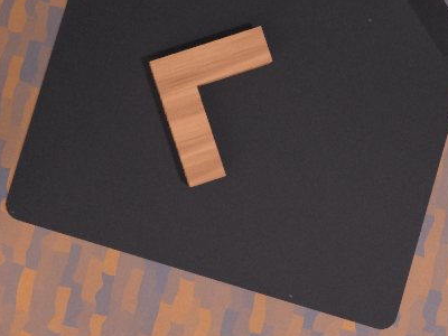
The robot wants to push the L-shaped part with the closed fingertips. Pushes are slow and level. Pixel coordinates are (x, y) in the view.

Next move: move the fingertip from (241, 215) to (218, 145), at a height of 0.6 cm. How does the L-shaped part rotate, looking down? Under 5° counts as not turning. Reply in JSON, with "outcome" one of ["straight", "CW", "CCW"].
{"outcome": "straight"}
